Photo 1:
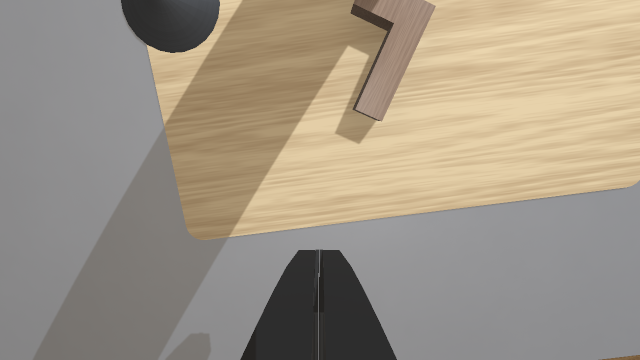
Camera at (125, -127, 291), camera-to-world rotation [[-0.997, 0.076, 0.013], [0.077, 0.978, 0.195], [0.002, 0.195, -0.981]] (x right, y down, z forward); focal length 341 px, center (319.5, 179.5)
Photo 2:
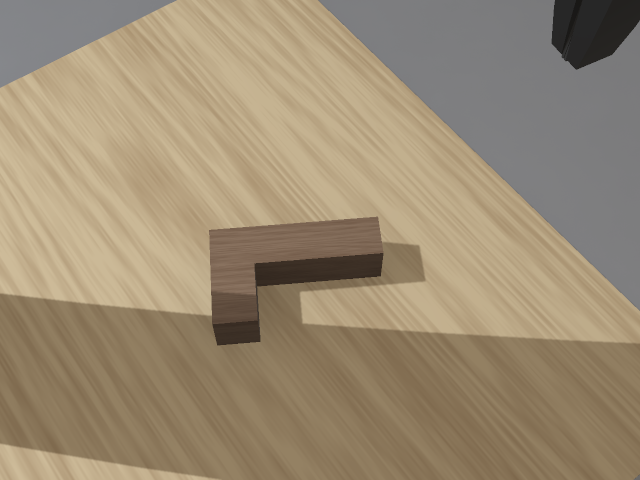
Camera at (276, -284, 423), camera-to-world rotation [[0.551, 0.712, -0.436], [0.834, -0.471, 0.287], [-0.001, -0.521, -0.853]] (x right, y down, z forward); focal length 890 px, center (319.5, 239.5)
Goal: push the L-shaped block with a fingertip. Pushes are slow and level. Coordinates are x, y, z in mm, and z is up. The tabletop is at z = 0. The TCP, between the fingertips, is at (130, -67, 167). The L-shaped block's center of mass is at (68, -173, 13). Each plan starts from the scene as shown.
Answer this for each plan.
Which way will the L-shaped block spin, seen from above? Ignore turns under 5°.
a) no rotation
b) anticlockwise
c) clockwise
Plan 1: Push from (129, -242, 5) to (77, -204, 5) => c
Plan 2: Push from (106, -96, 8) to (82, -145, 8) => a
